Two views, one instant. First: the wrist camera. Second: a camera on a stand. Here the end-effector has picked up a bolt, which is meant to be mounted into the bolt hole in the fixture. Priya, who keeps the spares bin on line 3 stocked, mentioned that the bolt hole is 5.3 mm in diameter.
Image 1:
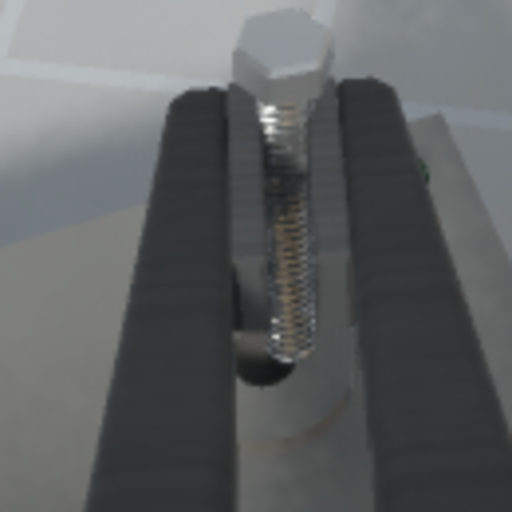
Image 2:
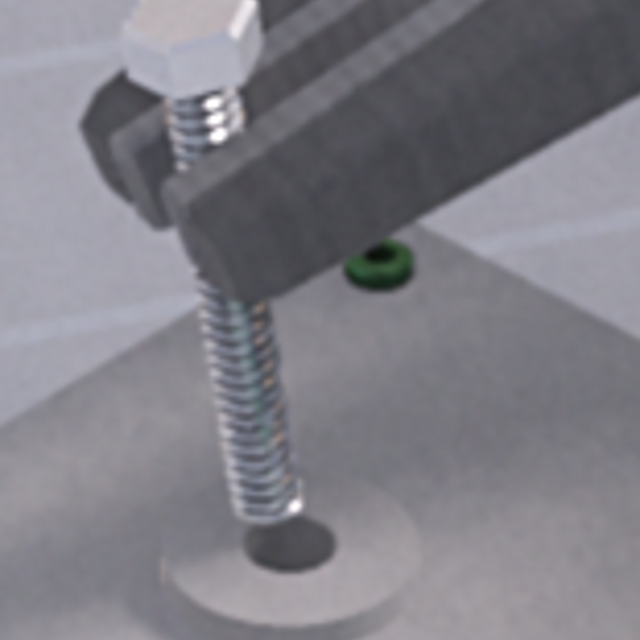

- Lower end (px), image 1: (290, 342)
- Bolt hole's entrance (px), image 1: (263, 355)
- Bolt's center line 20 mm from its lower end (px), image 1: (286, 163)
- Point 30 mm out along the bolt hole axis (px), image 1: (231, 117)
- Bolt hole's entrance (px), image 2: (289, 544)
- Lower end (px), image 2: (267, 504)
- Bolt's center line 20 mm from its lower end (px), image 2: (219, 208)
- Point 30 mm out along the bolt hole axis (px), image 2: (287, 84)
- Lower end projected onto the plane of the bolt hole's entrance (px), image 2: (267, 524)
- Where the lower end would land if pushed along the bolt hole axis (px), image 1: (291, 352)
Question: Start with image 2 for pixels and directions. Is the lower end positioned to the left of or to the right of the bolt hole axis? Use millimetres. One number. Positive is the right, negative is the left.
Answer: -1.2
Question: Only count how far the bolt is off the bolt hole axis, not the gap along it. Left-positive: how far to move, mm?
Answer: -1.2 mm
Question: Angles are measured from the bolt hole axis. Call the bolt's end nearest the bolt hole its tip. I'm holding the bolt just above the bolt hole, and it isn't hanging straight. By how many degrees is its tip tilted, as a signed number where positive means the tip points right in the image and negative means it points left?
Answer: 7°
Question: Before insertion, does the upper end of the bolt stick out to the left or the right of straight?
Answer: left
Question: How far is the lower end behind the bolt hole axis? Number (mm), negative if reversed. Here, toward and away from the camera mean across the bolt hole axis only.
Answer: 1.8
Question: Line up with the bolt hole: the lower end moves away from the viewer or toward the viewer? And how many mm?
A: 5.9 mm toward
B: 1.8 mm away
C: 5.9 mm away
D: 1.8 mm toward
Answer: D
